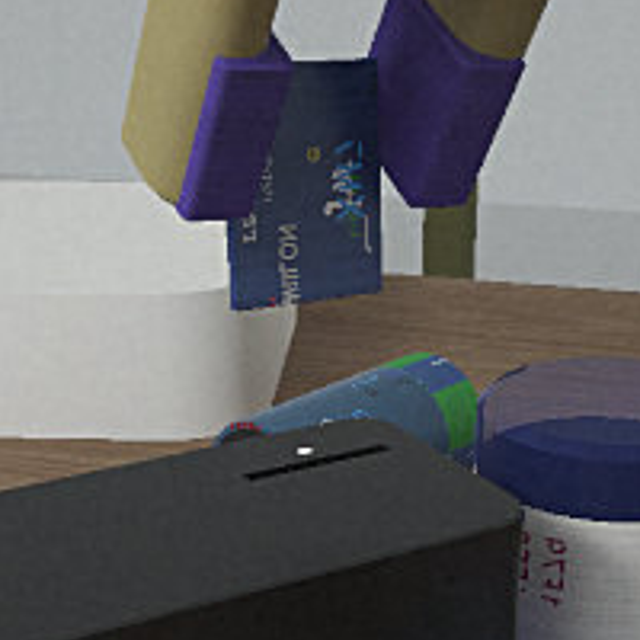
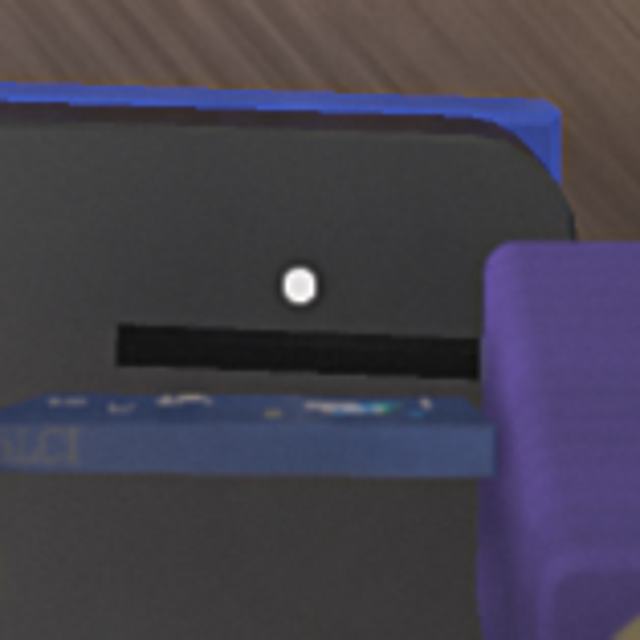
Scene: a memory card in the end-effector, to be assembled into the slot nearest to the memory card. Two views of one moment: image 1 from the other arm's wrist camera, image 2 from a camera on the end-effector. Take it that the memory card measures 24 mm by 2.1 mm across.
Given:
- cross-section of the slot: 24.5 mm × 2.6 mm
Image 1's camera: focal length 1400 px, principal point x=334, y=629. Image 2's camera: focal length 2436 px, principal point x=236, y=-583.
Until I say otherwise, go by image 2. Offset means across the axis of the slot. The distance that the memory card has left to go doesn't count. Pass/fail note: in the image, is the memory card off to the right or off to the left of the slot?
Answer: Off to the left
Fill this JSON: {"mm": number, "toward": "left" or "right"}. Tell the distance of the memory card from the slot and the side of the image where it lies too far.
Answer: {"mm": 1.3, "toward": "left"}
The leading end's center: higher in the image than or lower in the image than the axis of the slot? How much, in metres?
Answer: lower, 0.0001 m
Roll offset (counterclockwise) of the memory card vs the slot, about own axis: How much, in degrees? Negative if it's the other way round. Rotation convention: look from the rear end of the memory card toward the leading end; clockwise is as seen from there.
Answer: 1
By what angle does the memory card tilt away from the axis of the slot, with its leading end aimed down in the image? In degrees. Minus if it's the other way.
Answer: 6
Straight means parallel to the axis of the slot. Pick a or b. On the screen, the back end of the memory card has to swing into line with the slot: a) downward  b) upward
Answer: a
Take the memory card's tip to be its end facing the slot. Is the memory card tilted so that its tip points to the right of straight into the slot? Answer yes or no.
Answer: no
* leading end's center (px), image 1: x=308, y=300
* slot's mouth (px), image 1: x=318, y=461
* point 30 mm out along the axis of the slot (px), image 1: x=316, y=266
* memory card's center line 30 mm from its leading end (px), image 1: x=299, y=77
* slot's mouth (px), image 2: x=298, y=352
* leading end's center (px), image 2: x=253, y=415
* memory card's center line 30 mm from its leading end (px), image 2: x=231, y=446
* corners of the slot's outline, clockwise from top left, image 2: x=118, y=324, x=481, y=339, x=481, y=381, x=116, y=366
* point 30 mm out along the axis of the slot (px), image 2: x=272, y=428
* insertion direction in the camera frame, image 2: [0.07, 0.23, 0.97]
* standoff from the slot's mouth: 0.0253 m
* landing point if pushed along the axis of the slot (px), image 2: x=278, y=353
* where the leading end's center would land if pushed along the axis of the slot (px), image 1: x=311, y=463
